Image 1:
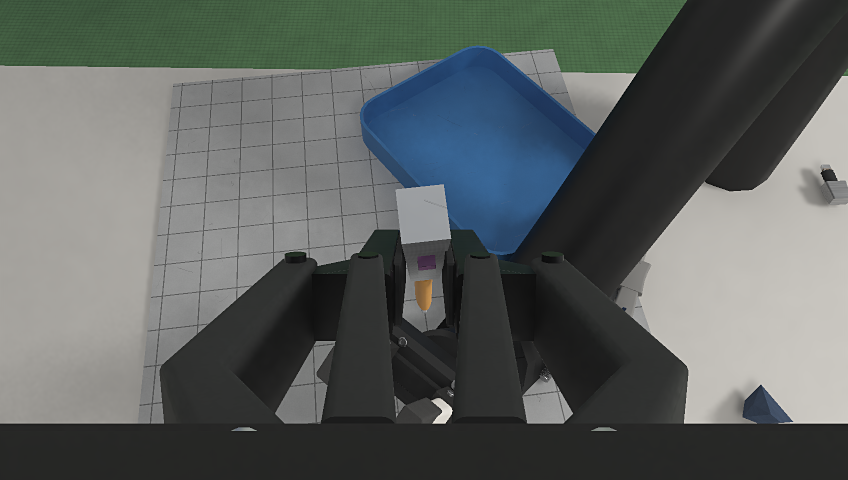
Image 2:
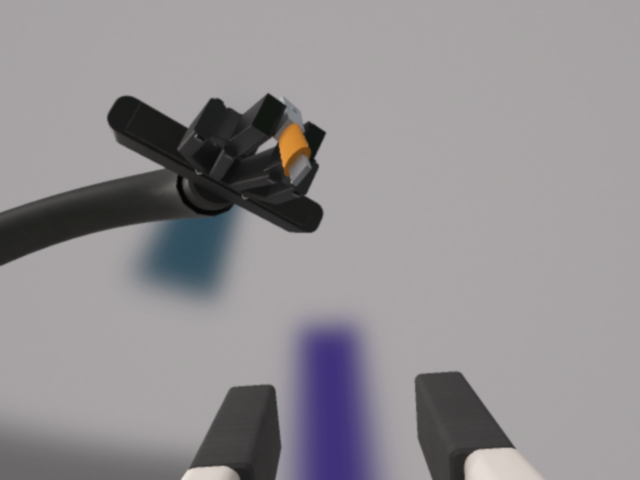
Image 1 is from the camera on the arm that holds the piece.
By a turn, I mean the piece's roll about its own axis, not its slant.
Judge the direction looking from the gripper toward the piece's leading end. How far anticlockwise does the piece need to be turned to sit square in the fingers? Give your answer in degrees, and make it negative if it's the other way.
-7

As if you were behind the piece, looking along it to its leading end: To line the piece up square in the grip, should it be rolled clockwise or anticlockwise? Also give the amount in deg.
7 deg clockwise

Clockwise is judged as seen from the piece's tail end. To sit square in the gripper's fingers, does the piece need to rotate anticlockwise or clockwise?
Clockwise

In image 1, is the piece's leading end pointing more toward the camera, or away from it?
Away
